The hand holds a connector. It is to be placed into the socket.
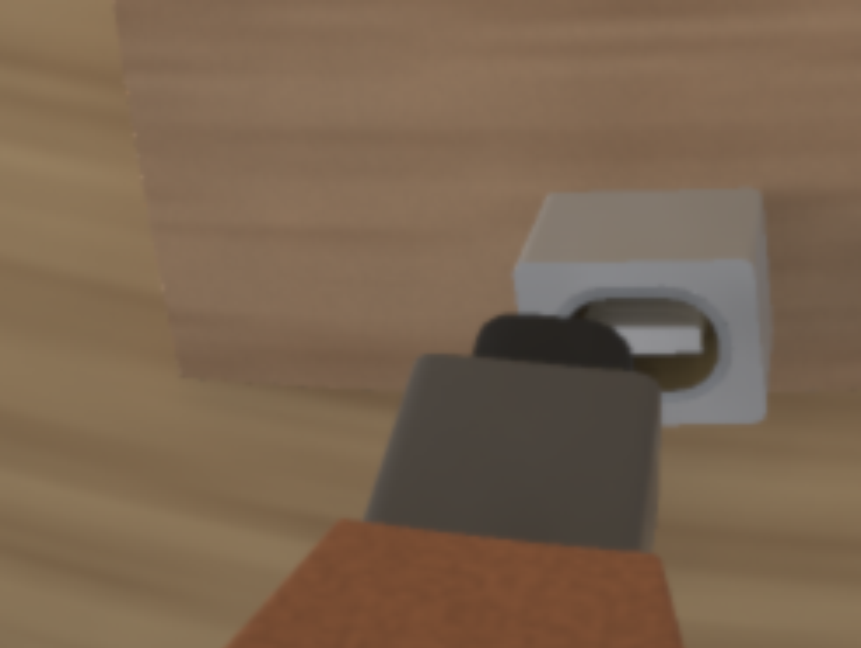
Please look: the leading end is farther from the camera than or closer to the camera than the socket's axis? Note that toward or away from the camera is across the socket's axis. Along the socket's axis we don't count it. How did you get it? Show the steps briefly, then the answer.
Leading end at (554,353), socket at (640,345)
Gap along the axis ≈ 8.0 mm
Pushed straight in, it lands at (572,302)
Its miss has a component of 21.5 px closer to the camera
Scale that way ≈ 11.38 px/mm
Offset = 21.5 / 11.38 = 1.9 mm
Answer: Closer
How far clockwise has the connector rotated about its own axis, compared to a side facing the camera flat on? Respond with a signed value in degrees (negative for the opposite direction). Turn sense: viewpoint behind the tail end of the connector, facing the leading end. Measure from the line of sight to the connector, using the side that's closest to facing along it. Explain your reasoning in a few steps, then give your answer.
Across its leading end, its midline runs from (476,345) to (633,360)
Square to the camera, that would run from (477,335) to (632,370)
So it's rolled about 10° counterclockwise
Answer: -10
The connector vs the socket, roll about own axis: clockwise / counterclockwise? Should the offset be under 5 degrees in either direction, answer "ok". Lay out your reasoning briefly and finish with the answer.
Across its leading end, its midline runs from (476,345) to (633,360)
Matched to the socket, that would run from (477,352) to (633,353)
So it's rolled about 7° clockwise
Answer: Clockwise
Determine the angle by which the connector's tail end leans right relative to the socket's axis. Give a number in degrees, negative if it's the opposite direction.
4
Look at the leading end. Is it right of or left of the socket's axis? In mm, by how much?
Left, 5.7 mm
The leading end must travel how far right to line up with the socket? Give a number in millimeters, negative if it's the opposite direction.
5.7
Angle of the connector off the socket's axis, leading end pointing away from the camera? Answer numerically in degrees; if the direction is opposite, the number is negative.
-11
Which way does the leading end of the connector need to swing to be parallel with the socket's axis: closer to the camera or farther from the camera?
Farther
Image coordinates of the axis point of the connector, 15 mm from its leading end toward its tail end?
(522,502)
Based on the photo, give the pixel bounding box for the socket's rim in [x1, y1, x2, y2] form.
[561, 297, 719, 391]
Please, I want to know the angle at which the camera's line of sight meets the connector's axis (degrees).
42 degrees
